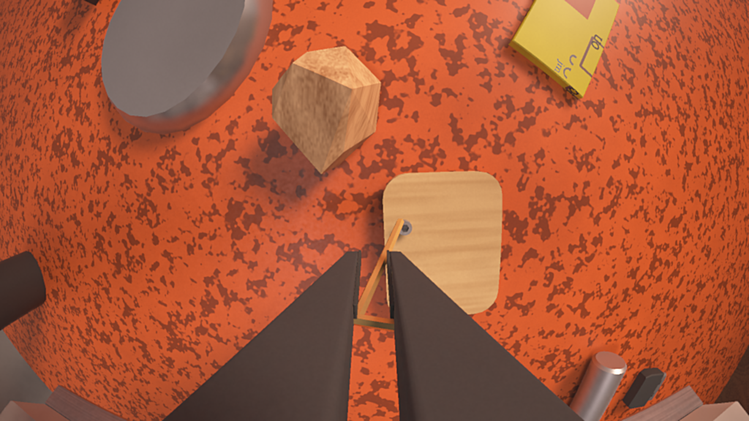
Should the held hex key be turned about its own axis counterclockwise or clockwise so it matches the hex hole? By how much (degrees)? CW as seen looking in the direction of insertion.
Can't tell exactly from this view: somewhere between 12° clockwise and 23° counterclockwise. A closer look or another angle would help.

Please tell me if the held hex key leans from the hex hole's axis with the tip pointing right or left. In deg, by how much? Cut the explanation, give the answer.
Right, 13°

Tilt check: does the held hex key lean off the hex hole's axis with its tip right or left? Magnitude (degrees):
Right, 13°

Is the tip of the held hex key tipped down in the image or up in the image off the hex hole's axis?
Up

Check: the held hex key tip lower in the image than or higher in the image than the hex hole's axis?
Higher

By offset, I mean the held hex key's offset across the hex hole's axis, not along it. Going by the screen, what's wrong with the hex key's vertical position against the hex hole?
It's high
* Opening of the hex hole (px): [404, 228]
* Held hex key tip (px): [400, 221]
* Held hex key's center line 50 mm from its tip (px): [364, 302]
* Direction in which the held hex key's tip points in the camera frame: [0.26, -0.39, 0.88]

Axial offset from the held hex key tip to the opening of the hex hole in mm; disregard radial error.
Can't tell exactly from nearly end-on: about 4 to 19 mm. A look from the side would help.
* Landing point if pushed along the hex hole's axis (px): [399, 216]
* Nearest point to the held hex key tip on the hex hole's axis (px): [406, 233]
